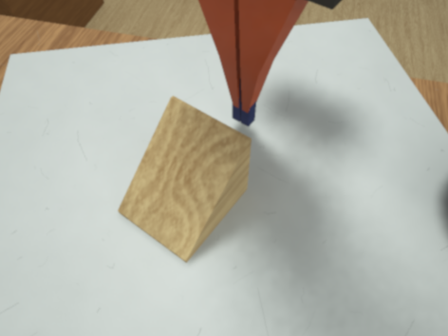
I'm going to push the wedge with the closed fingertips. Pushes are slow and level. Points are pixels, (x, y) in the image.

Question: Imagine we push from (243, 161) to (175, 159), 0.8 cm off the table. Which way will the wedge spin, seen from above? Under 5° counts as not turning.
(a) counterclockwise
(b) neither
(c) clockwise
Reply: a

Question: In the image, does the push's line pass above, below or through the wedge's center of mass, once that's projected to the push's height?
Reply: Above it
